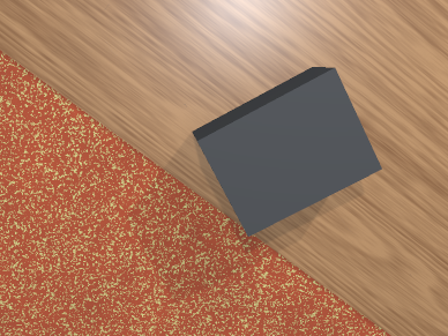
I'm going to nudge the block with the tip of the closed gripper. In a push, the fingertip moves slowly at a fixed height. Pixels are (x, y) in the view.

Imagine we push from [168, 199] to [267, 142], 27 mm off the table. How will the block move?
It slides, and turns clockwise by about 15° (seen from above).

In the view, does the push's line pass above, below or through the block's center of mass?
Above it

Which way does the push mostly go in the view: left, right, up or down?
right
